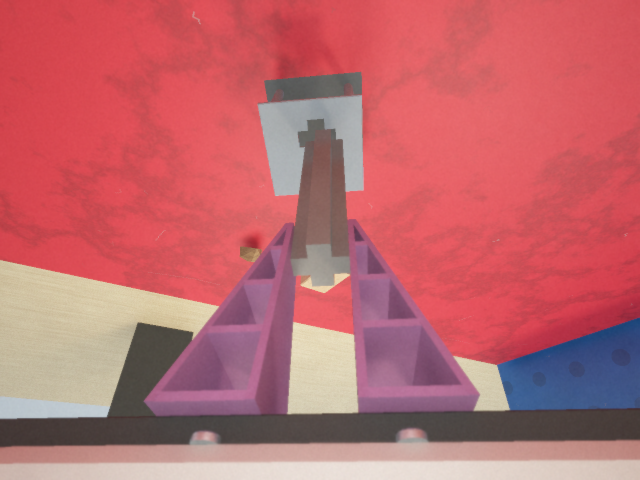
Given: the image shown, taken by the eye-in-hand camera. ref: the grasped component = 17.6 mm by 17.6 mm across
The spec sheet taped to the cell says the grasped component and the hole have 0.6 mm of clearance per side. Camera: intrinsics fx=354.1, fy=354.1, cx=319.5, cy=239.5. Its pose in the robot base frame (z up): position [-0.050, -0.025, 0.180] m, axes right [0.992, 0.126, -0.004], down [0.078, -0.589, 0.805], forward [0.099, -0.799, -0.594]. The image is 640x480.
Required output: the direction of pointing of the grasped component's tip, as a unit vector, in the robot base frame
[0.05, -0.23, -0.97]

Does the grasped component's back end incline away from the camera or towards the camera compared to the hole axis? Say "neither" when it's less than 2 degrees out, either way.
Away

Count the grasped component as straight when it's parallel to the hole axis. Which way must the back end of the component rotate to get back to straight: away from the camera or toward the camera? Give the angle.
Toward the camera, 3°

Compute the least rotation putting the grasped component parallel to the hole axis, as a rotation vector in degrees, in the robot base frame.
[-3, -1, 0]

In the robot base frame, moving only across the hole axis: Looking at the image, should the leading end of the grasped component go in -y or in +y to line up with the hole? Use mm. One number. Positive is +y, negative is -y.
0.6

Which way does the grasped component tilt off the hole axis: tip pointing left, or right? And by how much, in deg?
1 degree left

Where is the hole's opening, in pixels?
(317, 138)

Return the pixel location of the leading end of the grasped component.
(324, 147)

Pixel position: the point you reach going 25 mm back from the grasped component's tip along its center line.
(323, 173)

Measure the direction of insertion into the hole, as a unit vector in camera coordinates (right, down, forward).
[0.03, -0.61, 0.79]

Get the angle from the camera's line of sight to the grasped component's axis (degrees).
25

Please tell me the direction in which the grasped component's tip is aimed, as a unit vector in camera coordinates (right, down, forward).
[0.02, -0.64, 0.77]

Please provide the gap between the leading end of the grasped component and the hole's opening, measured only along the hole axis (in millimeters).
8.2

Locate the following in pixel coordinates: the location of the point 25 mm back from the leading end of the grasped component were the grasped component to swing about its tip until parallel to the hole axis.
(323, 170)

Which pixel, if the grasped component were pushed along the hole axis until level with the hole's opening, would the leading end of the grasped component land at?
(324, 140)

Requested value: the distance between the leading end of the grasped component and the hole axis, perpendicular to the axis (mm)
4.1
